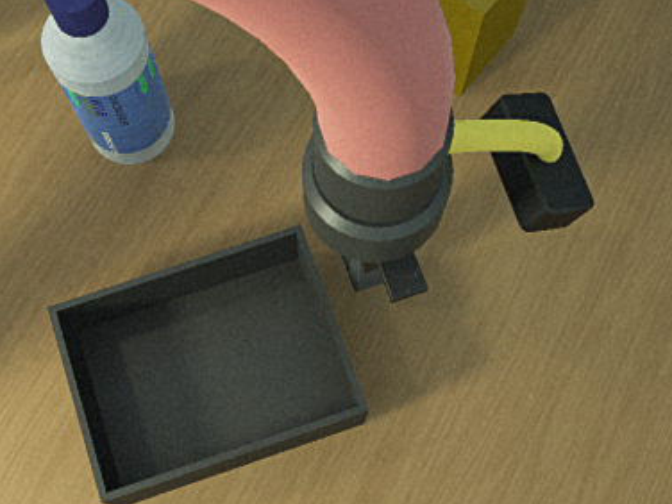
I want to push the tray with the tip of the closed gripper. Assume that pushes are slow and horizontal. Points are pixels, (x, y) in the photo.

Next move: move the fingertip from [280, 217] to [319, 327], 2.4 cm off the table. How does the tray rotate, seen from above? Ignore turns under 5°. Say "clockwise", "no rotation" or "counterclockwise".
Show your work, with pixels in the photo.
In the photo, it goes mostly down.
The center of mass is at [212, 369].
The push's line passes right of the center of mass.
Pushing down, right of the center of mass, turns it clockwise.
Answer: clockwise
